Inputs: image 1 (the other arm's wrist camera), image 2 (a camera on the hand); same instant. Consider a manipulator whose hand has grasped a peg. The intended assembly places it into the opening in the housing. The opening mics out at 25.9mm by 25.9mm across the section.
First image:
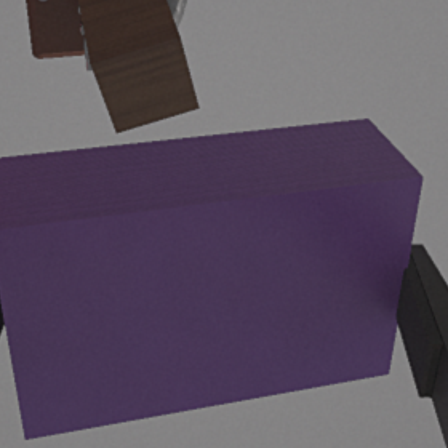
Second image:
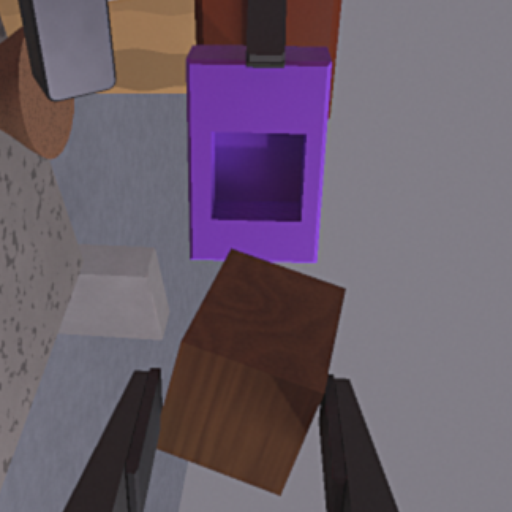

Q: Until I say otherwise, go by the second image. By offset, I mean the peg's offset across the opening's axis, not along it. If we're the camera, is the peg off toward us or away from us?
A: away from us
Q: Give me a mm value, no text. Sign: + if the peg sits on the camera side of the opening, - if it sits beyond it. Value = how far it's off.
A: -1.7
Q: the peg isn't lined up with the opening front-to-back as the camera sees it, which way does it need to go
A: forward, toward the camera
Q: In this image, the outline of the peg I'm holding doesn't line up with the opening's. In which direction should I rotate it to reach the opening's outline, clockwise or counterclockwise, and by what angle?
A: Counterclockwise, 14°.
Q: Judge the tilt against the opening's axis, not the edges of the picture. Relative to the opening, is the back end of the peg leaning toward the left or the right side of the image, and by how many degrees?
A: Toward the left side, 11 degrees
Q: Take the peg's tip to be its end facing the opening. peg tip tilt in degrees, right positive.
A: 11
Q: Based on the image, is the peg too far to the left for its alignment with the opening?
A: No
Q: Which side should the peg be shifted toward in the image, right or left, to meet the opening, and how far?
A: Left, 4.0 mm
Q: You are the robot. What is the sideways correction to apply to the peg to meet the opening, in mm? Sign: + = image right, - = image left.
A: -4.0 mm
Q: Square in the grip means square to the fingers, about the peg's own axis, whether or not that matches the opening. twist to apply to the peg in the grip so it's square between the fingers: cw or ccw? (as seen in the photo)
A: ccw
